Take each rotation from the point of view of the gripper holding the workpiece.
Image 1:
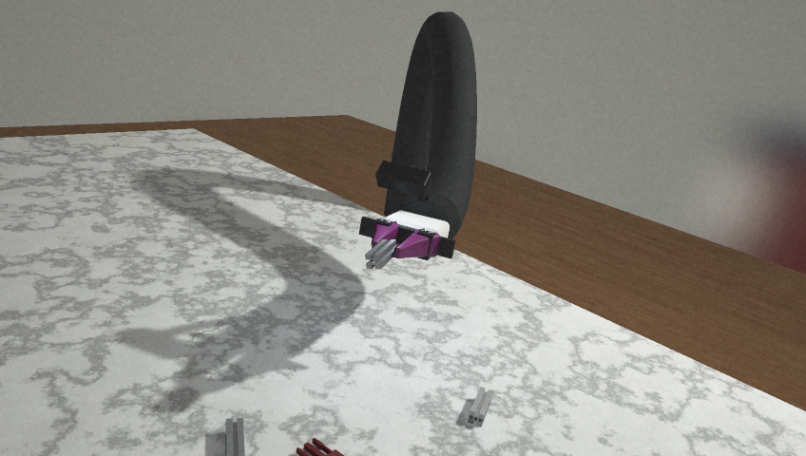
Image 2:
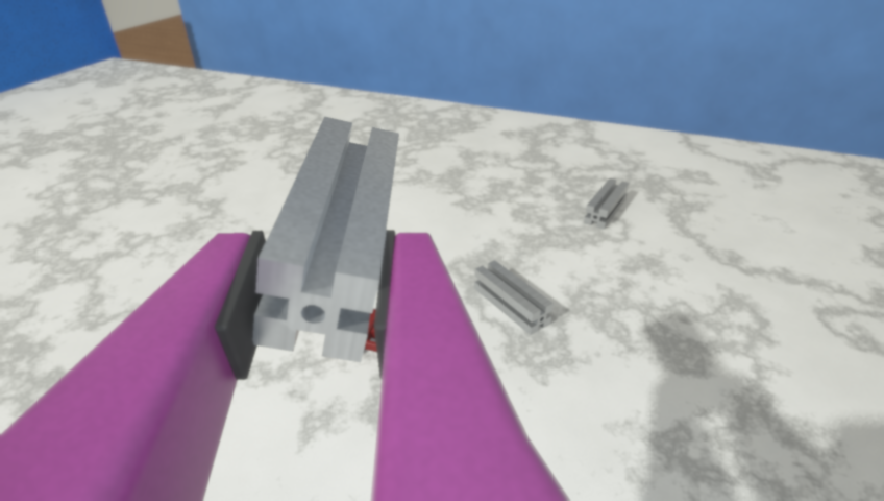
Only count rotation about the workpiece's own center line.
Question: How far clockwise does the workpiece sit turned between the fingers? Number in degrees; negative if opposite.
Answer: 13

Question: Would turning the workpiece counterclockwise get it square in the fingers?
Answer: yes
